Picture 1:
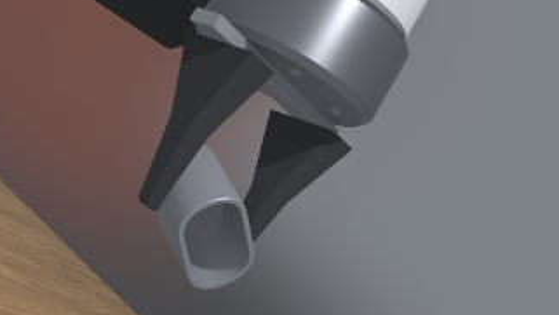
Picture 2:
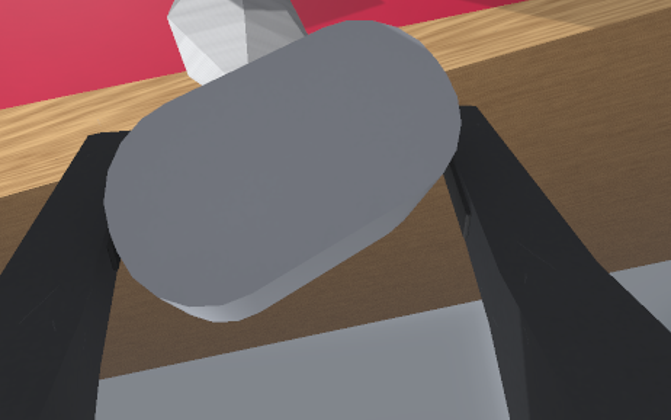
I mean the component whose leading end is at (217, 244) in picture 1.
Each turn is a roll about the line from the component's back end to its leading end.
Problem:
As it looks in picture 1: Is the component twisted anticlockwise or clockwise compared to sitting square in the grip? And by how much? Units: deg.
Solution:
24° clockwise
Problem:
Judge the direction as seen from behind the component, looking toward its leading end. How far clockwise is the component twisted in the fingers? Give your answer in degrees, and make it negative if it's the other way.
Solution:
-24
